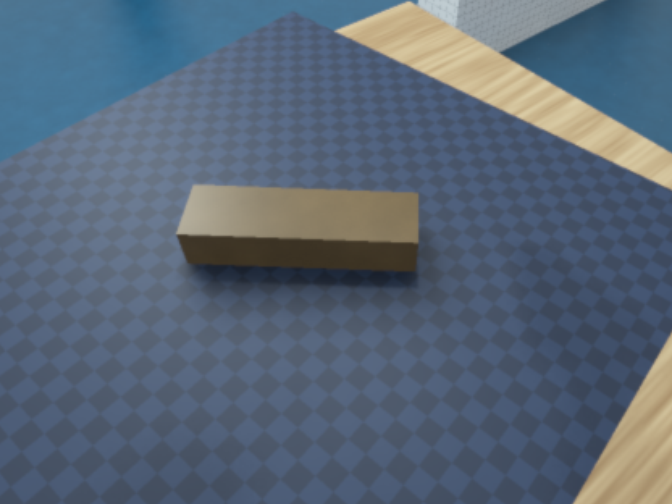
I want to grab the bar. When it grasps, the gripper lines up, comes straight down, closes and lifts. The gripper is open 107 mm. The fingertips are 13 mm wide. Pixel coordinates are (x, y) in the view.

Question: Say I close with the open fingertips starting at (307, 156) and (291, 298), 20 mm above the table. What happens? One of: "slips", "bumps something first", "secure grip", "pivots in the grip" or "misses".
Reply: secure grip
